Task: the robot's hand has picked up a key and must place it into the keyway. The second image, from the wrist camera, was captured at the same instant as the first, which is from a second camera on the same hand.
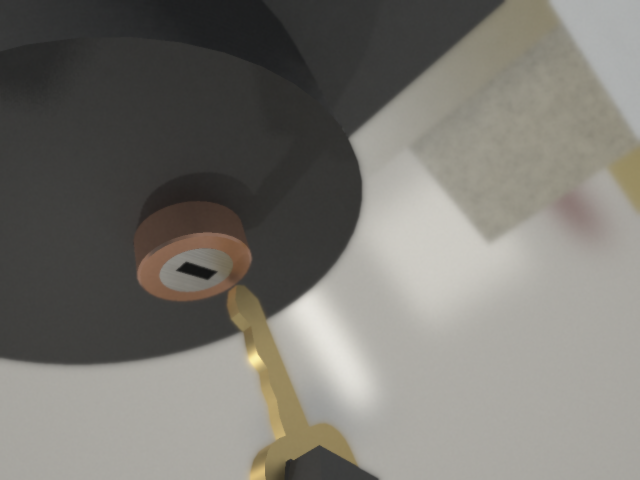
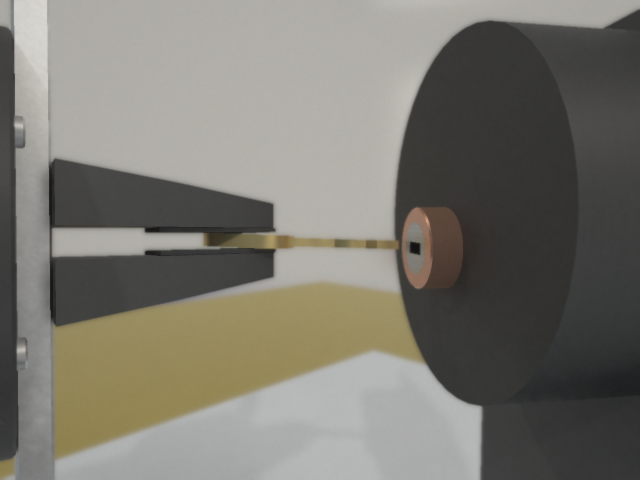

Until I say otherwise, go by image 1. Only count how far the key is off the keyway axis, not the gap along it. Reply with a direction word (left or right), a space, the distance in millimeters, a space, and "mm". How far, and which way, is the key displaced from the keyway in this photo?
right 6.0 mm

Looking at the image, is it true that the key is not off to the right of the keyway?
No

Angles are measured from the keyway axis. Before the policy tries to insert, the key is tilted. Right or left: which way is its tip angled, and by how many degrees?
Left, 6 degrees

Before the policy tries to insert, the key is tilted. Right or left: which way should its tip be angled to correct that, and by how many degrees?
Right, 6 degrees

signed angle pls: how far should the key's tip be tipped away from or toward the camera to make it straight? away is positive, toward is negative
+9°

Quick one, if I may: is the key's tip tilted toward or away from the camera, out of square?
Toward

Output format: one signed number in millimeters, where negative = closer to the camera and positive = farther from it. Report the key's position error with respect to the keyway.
6.7

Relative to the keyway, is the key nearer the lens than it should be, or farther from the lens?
Farther

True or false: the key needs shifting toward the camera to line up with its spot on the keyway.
True
